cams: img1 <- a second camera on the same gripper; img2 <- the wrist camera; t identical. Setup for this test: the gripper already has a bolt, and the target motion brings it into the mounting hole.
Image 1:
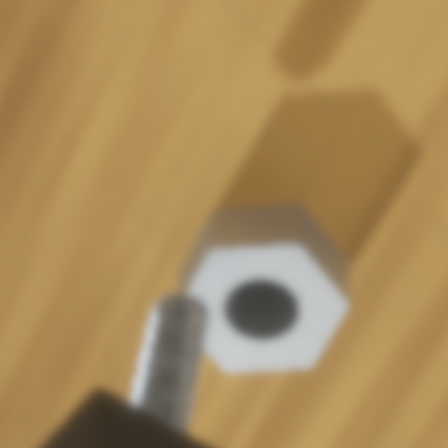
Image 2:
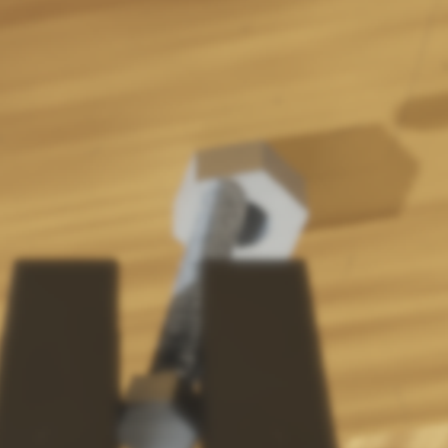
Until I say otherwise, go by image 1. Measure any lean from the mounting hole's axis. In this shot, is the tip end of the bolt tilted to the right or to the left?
It's tilted to the right.

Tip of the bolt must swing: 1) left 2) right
1

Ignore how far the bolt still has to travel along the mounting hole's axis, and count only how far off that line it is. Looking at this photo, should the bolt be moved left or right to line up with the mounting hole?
It should be moved right.

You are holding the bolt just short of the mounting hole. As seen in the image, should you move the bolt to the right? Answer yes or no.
Yes

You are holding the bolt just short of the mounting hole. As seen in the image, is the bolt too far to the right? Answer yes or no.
No

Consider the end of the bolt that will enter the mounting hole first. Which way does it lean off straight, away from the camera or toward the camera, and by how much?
Toward the camera, 9°

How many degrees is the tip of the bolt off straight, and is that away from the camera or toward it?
9°, toward the camera

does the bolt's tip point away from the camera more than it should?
no

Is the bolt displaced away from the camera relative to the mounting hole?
No

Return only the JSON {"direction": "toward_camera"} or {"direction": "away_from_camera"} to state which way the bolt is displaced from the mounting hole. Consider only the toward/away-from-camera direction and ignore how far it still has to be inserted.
{"direction": "toward_camera"}
